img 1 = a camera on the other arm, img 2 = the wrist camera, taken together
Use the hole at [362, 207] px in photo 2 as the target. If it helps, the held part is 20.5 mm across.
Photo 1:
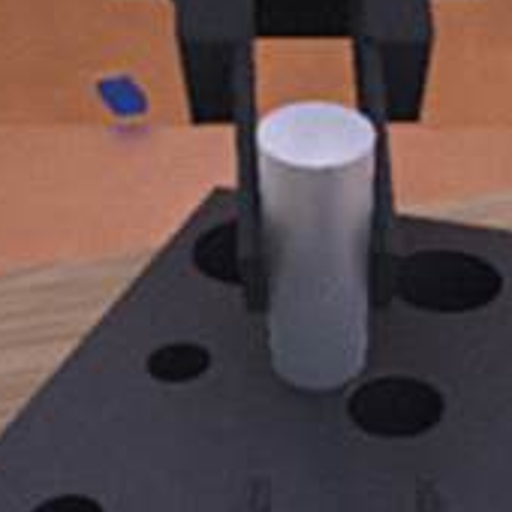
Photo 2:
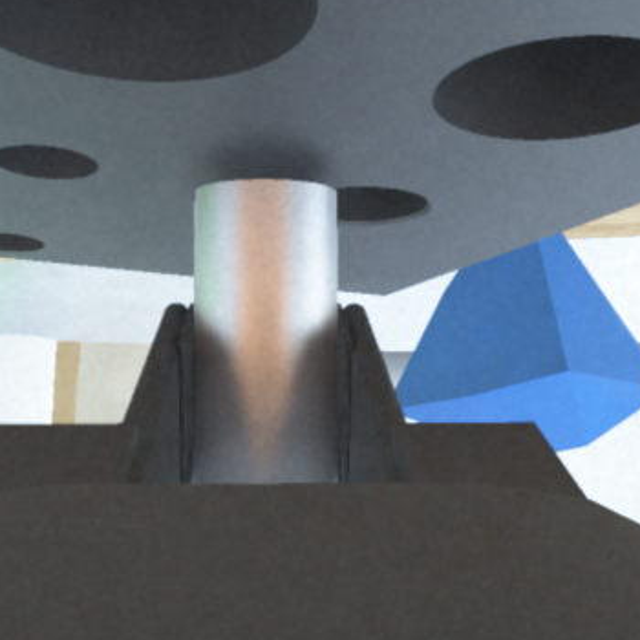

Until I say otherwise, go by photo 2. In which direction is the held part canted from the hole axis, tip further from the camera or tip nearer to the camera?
Nearer

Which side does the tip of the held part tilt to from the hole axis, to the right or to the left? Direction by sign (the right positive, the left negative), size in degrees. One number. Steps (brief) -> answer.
Tip at [266, 193]
30 mm back along its center line: [265, 402]
If it were straight, that would be at [261, 401]
The difference has a component of 2.3 px to the right
At about 7.16 px/mm, that's 2.3 / 7.16 = 0.3 mm
Its back end leans asin(0.3 / 30) = 1° that way, so its tip points to the left
So: -1

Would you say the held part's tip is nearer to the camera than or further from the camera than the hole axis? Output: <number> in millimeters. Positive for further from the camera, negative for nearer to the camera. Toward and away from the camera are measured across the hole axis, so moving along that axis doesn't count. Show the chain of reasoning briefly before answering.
Photo 2: tip at [266, 193], hole at [362, 207]
Photo 1: tip at [318, 355], hole at [395, 403]
Let g be the gap along the axis, d the offset away from photo 2's camera, and s the offset to the right in photo 2
s ≈ -14.7 mm
In photo 2 it looks -2.1 mm out along the axis: 0.96 g + 0.29 d + 0.01 s = -2.1
In photo 1 it looks 9.9 mm out along the axis: 0.76 g - 0.64 d + 0.12 s = 9.9
Solving: g = 2.6 mm, d = -15.2 mm
So: -15.2

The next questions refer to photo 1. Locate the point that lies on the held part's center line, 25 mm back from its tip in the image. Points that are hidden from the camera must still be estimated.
[317, 266]

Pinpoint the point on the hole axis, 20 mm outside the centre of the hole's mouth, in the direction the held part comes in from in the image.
[397, 326]

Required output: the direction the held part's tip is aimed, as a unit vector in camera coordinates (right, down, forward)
[-0.05, 0.64, 0.77]

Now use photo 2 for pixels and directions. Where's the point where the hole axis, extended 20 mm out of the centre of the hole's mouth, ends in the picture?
[362, 330]

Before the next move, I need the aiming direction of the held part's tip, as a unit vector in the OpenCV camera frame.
[0.00, -0.99, 0.10]

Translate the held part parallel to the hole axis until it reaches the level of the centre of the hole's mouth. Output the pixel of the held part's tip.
[266, 176]

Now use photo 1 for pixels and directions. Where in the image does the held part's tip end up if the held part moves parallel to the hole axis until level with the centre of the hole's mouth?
[319, 364]

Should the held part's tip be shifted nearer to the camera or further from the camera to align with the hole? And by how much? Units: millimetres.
Nearer, 13.2 mm

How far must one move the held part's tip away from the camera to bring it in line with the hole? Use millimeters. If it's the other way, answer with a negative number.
-13.2
